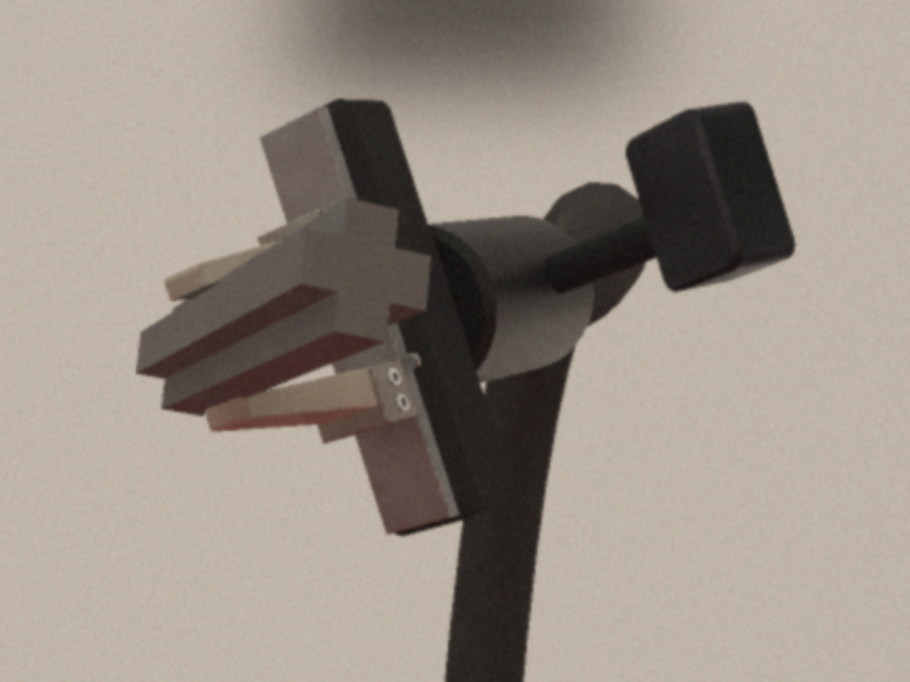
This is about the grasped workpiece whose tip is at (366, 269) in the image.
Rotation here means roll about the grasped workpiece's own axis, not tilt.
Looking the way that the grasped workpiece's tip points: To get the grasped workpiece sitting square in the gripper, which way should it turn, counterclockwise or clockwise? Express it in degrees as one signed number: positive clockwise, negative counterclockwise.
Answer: 25
